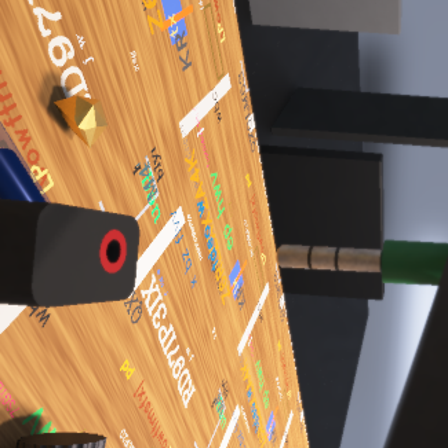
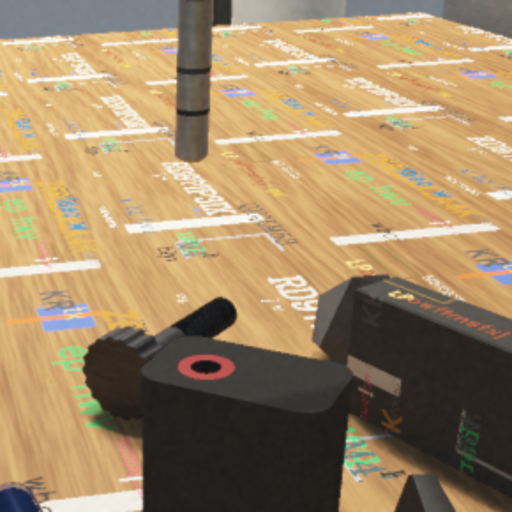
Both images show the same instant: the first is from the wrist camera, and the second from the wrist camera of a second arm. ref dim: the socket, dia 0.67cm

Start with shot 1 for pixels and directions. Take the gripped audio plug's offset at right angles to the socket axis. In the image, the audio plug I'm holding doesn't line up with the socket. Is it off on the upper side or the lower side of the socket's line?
upper
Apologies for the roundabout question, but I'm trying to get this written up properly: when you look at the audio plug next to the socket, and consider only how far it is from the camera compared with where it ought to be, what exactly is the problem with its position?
It's too far from the camera
